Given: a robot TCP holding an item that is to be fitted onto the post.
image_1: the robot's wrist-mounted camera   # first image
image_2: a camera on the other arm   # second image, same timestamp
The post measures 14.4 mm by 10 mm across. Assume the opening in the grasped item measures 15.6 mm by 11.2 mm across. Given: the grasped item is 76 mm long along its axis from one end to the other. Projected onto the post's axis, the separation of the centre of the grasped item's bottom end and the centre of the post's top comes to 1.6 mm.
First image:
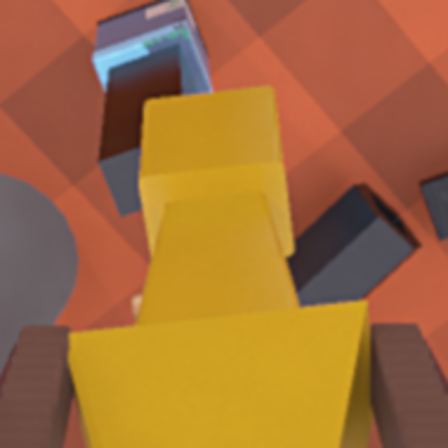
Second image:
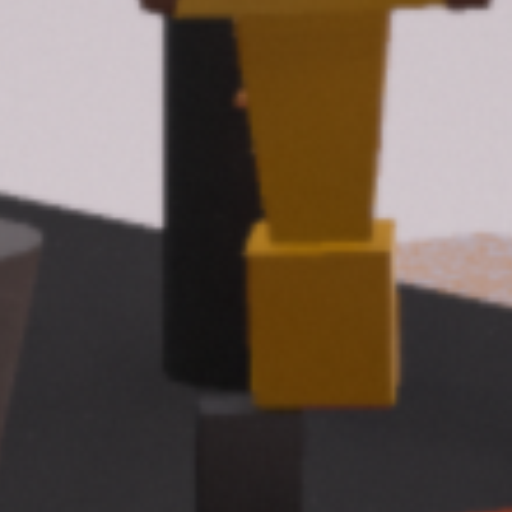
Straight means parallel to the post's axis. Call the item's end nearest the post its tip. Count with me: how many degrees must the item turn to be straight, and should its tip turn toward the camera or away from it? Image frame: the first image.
8 degrees, away from the camera.
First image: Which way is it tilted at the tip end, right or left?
right
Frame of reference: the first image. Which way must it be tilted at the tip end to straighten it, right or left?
left
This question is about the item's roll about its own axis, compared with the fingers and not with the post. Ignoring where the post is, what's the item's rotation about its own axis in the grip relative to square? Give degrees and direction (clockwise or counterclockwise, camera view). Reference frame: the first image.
7° counterclockwise
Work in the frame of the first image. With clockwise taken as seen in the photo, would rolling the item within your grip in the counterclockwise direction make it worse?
Yes
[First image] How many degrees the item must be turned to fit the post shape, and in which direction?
12° counterclockwise
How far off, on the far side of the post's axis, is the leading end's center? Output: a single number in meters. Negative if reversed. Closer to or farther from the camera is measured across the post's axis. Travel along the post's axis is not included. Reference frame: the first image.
-0.007
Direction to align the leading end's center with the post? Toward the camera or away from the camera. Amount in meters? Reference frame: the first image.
away, 0.007 m
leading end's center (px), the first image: [215, 136]
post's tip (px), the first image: [152, 175]
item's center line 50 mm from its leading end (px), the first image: [220, 342]
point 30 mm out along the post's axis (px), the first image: [152, 261]
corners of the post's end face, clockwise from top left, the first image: [97, 162], [184, 131], [206, 187], [120, 217]
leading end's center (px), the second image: [327, 387]
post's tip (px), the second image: [249, 405]
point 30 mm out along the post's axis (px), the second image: [252, 194]
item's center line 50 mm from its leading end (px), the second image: [314, 40]
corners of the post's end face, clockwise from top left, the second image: [196, 397], [295, 396], [304, 413], [201, 414]
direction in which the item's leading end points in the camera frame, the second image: [0.06, 0.93, 0.36]
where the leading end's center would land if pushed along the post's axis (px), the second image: [326, 398]
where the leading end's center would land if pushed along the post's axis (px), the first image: [214, 132]
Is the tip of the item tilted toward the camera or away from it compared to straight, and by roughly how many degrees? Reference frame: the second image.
Away from the camera, 8°
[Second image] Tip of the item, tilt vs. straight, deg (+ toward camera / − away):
-8°
